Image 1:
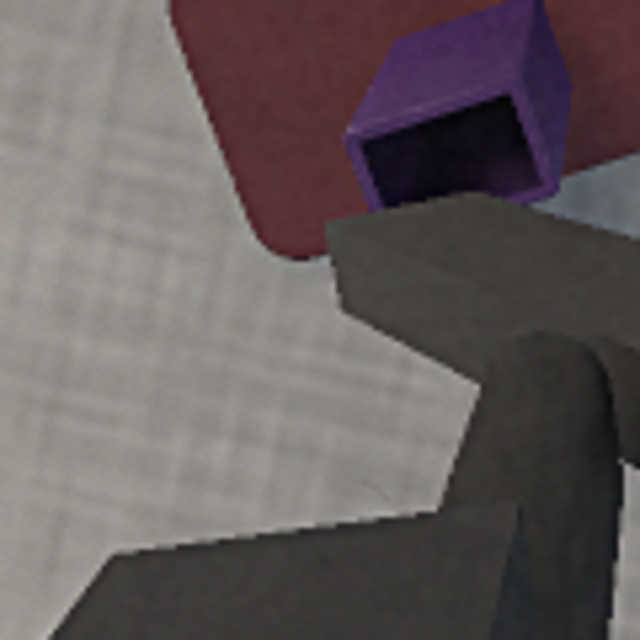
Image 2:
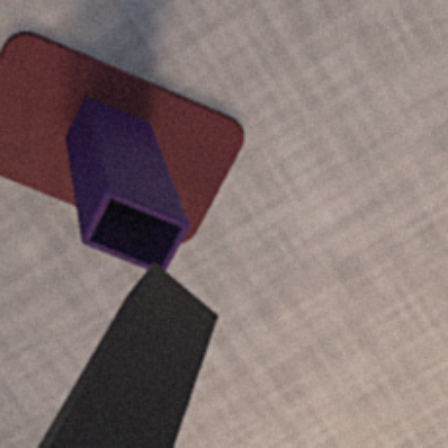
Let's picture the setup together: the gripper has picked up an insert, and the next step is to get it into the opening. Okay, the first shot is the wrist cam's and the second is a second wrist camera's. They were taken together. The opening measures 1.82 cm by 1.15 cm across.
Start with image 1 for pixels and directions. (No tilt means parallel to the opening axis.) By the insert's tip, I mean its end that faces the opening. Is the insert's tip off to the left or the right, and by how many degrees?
The left, 20°

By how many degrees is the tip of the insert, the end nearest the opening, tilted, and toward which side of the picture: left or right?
20° to the left

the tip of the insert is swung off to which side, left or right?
left

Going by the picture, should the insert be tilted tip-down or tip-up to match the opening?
tip-up

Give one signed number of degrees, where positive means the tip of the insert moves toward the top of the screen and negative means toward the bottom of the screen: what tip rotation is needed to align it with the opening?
7

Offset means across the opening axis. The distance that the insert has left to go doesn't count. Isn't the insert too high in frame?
No

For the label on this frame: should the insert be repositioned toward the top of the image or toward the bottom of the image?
Top

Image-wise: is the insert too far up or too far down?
Too far down

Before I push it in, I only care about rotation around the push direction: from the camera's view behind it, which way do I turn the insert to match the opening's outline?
Counterclockwise

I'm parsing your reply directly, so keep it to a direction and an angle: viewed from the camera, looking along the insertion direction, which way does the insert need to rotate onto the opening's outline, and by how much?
counterclockwise 10°

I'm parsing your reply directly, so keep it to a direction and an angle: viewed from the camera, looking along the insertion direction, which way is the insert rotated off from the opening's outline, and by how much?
clockwise 10°

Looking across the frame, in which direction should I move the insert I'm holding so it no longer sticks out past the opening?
To the right.
